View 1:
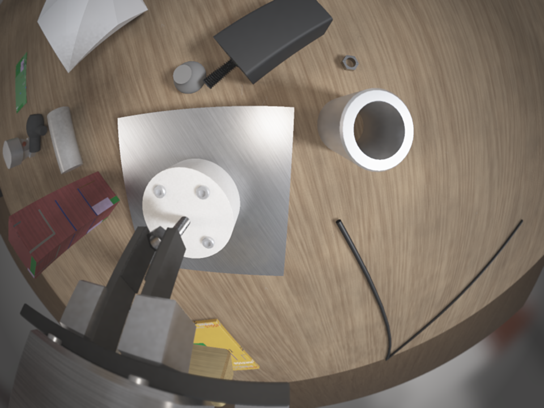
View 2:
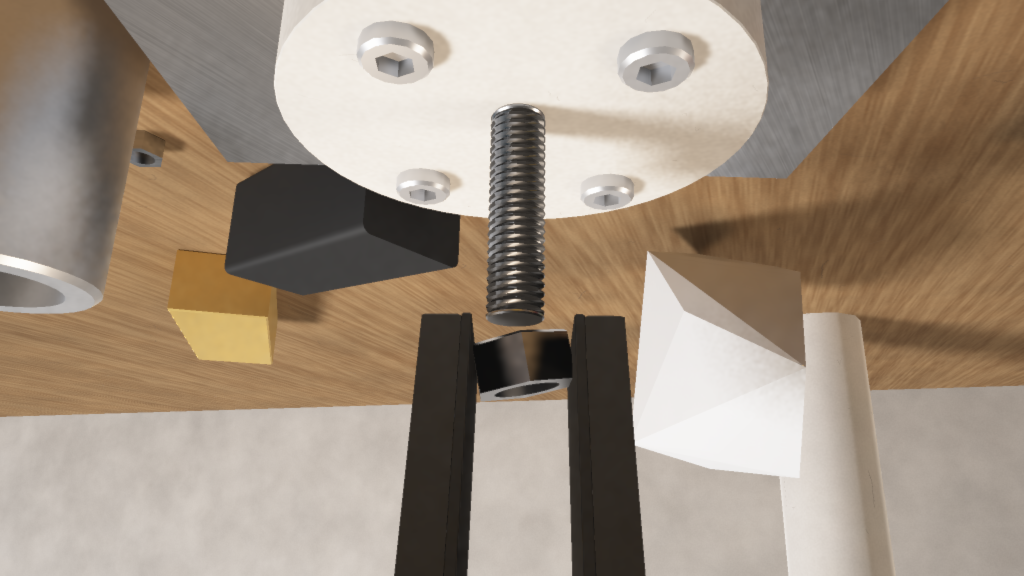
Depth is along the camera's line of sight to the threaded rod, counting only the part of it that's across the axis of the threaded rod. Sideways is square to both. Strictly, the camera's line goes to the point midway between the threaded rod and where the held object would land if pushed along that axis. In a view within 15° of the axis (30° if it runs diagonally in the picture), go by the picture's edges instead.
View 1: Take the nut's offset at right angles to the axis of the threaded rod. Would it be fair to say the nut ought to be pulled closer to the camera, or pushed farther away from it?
pushed
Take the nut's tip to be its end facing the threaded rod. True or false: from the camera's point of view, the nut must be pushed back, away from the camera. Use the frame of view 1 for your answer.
True
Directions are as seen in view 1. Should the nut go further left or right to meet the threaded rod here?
right
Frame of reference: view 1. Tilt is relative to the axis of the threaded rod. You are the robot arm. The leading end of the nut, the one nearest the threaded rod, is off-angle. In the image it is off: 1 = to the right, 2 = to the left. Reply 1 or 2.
1
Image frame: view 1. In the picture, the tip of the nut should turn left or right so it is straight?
left
